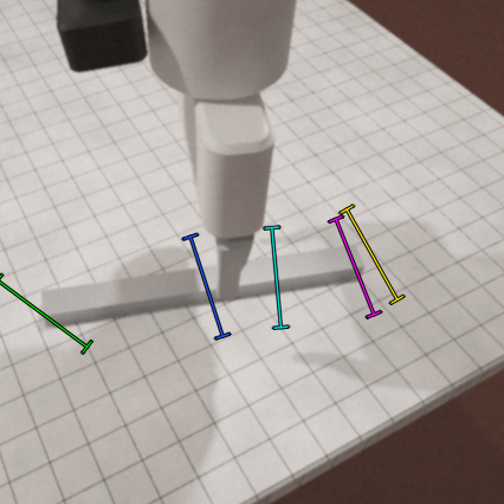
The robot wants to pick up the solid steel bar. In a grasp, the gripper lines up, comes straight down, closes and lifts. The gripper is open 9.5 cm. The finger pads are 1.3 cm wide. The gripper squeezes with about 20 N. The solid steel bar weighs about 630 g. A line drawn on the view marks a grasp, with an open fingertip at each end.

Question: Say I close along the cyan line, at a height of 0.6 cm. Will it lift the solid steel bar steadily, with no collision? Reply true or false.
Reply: false
